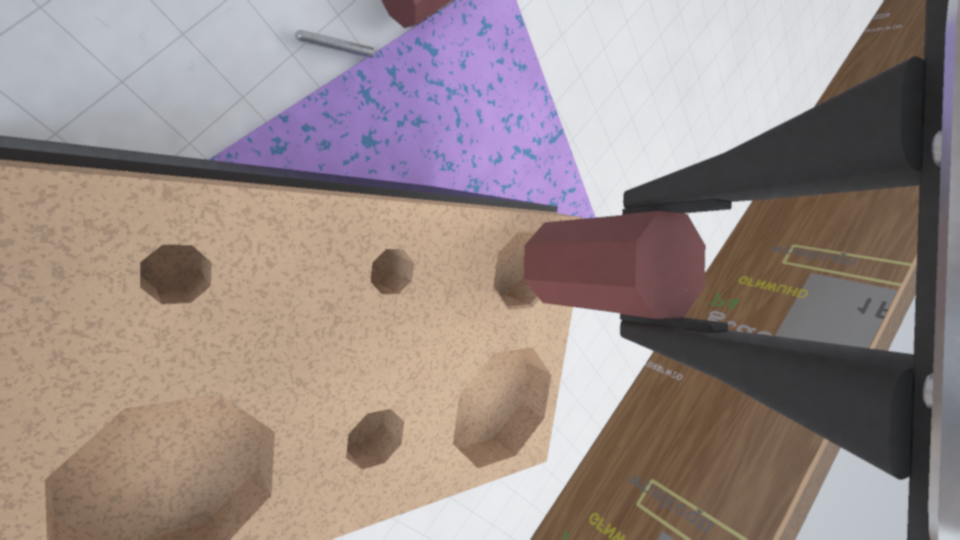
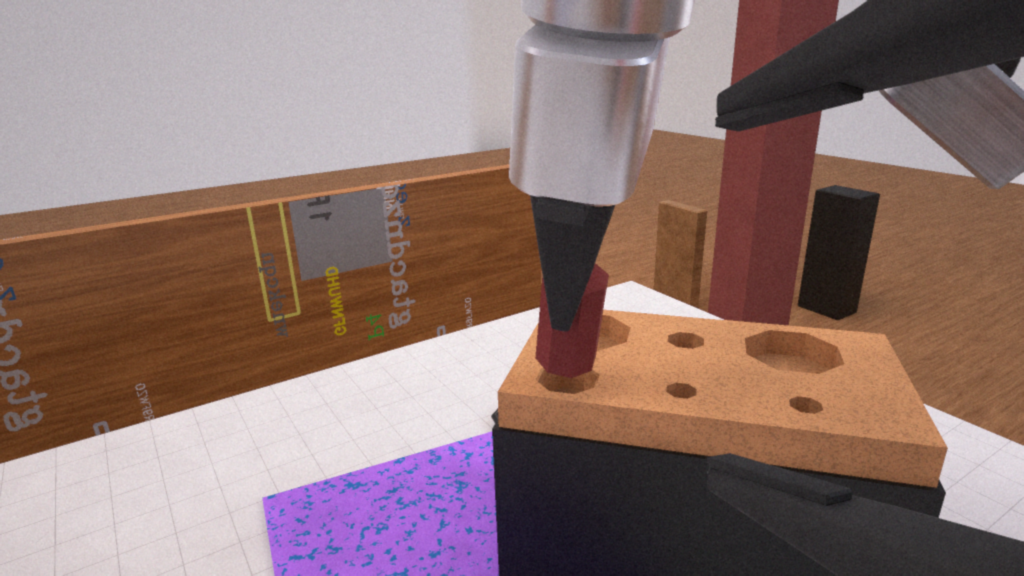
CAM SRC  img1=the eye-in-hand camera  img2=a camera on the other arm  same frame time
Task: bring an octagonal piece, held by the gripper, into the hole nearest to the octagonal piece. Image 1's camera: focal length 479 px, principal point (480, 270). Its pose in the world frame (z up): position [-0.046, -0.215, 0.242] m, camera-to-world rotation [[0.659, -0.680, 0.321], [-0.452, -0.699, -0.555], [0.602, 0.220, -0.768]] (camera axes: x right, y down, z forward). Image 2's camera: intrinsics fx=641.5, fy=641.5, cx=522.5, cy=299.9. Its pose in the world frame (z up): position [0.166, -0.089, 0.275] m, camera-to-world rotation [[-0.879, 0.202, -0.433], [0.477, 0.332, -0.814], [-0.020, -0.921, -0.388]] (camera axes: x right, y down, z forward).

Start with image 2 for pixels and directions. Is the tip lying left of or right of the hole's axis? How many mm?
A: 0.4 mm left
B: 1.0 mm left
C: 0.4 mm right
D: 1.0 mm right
B
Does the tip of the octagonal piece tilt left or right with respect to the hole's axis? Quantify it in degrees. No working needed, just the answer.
5 degrees left
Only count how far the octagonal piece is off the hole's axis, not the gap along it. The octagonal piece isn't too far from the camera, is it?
No, it isn't.
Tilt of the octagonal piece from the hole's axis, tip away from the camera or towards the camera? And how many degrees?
13 degrees away
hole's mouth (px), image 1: (526, 270)
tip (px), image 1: (556, 263)
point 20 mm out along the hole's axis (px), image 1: (567, 283)
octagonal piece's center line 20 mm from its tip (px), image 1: (599, 263)
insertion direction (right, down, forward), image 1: [-0.60, -0.22, 0.77]
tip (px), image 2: (565, 357)
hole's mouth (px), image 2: (567, 377)
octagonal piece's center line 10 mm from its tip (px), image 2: (567, 340)
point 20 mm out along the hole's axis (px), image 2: (568, 340)
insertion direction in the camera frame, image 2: [0.02, 0.92, 0.39]
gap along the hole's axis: 14.0 mm
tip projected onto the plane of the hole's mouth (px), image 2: (565, 383)
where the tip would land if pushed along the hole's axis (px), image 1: (528, 254)
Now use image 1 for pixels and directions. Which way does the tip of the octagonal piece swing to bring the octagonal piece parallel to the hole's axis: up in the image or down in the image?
up
